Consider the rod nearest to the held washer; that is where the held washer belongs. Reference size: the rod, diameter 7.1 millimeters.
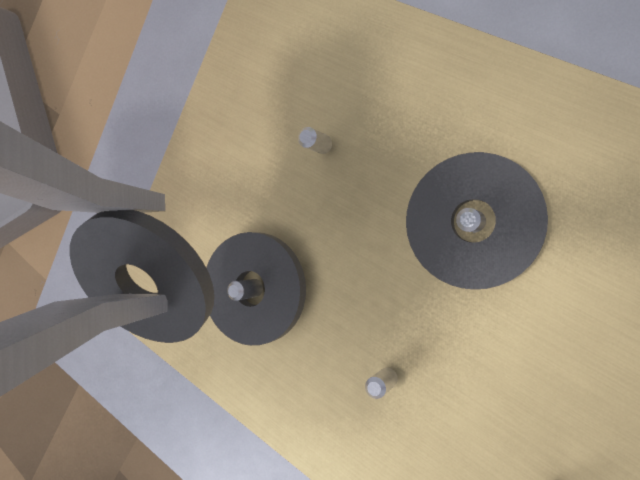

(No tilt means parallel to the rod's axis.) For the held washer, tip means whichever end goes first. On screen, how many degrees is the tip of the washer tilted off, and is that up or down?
32°, up
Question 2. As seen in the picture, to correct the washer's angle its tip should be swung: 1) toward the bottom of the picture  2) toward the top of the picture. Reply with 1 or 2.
1
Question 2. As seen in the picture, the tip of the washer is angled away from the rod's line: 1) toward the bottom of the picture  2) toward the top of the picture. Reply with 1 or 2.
2
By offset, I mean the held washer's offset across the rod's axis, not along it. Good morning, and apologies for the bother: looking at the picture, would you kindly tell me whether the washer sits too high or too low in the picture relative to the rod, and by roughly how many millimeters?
Too high, by 9 mm
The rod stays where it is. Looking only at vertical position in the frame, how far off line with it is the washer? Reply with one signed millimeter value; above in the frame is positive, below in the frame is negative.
+9 mm
